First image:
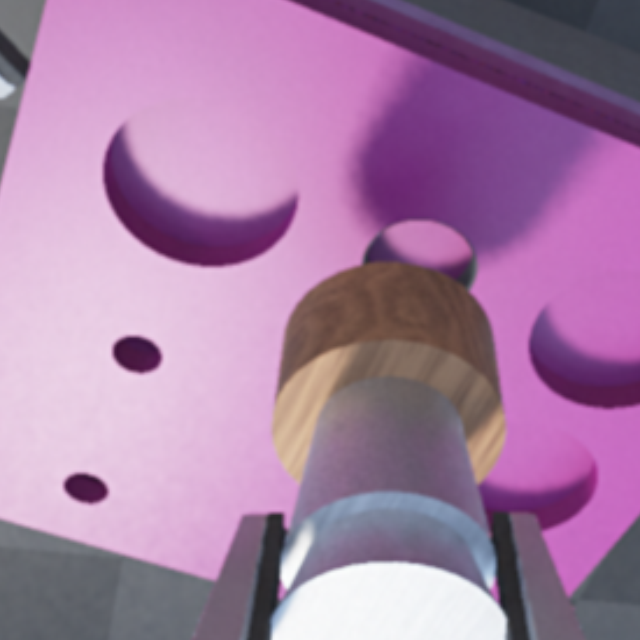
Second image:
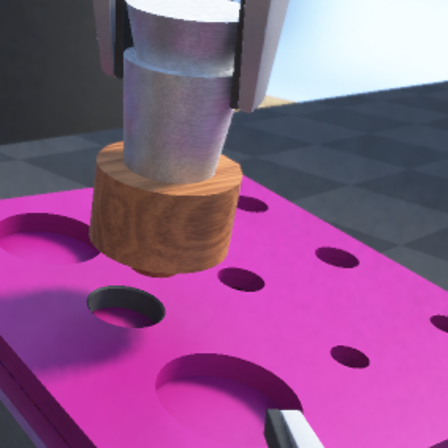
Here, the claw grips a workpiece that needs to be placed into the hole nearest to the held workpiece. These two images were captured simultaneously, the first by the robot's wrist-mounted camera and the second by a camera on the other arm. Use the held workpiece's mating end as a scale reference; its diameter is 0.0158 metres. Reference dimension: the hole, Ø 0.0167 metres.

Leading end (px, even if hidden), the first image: (388, 323)
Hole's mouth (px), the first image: (419, 268)
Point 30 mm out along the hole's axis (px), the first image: (418, 403)
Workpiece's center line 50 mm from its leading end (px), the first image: (388, 608)
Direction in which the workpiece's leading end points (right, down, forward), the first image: [0.00, -0.57, 0.82]
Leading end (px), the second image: (154, 264)
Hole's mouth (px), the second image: (126, 305)
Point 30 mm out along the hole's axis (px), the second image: (148, 182)
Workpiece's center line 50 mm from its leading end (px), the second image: (188, 31)
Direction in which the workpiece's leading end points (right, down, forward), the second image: [-0.08, 0.88, 0.46]
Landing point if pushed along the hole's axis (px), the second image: (145, 311)
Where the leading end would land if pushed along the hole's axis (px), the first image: (390, 275)

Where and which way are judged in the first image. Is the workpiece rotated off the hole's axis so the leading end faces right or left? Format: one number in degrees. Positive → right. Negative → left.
-2

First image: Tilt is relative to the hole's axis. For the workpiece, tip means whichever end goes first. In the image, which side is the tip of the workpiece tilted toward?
Left

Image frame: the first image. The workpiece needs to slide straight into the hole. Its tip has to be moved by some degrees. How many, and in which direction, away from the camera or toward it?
2 degrees, toward the camera.

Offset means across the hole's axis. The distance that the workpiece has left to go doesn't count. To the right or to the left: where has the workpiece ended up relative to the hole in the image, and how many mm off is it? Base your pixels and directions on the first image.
To the left, 4.3 mm

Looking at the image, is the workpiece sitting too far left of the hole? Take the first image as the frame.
Yes

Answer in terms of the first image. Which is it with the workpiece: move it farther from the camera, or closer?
Move it closer to the camera, 1.4 mm.

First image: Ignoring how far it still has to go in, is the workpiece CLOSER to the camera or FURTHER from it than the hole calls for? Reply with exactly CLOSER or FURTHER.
FURTHER
